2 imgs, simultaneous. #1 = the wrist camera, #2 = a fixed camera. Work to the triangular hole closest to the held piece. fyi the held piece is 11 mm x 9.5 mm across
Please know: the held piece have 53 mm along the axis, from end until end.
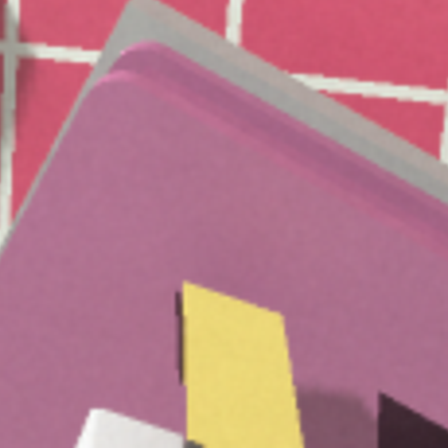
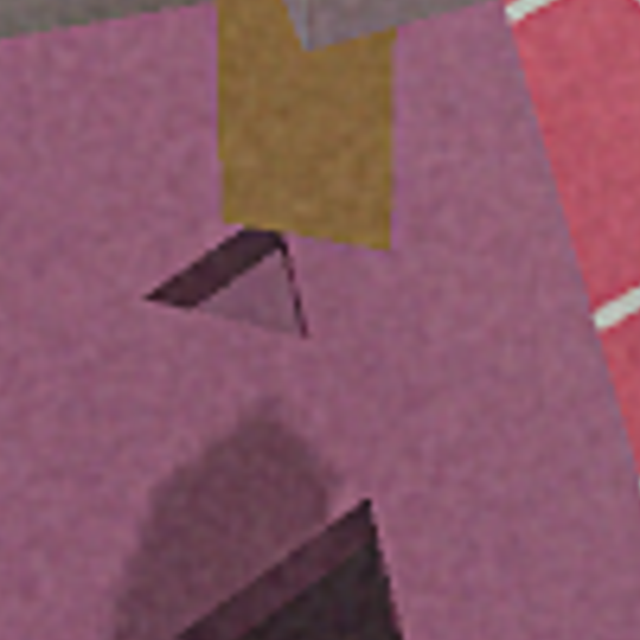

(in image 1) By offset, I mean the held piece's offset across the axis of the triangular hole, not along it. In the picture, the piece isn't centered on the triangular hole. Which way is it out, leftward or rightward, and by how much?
Rightward, 0.9 mm
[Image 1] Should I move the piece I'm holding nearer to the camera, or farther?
I should move it farther.
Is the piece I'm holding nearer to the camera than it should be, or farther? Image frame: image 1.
It's nearer than it should be.
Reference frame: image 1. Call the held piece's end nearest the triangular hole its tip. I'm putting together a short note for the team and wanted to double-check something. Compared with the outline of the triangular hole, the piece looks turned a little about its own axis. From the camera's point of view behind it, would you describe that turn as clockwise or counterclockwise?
Counterclockwise
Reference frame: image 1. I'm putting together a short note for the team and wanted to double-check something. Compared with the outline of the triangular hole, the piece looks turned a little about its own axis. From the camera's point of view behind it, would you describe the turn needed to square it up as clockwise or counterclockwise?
Clockwise
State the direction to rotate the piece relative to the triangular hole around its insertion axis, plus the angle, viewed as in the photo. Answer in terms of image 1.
clockwise, 7°
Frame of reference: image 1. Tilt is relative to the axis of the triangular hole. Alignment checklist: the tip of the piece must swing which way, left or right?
right
